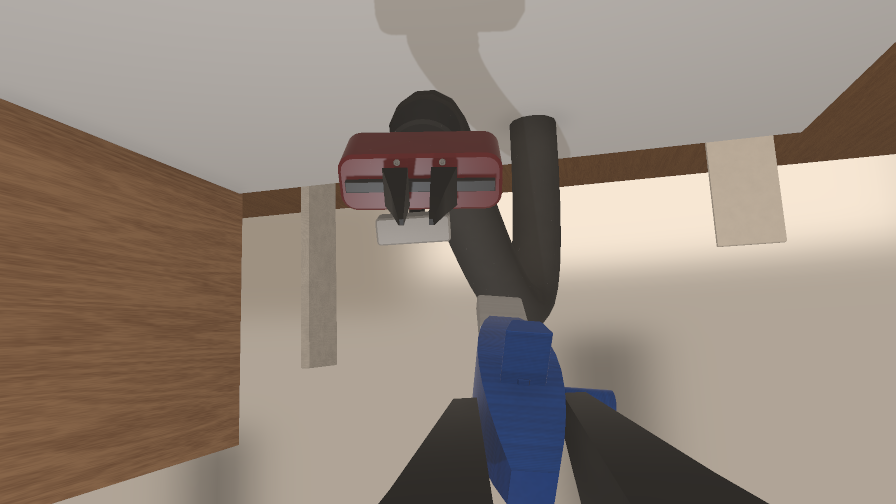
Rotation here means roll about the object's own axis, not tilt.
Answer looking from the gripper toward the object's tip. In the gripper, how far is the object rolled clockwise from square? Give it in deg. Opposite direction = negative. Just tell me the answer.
7
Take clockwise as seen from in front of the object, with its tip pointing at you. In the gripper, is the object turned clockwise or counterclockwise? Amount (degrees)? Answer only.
Counterclockwise, 7 degrees
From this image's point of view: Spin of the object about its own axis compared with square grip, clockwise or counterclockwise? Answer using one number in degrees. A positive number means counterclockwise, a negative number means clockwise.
-7
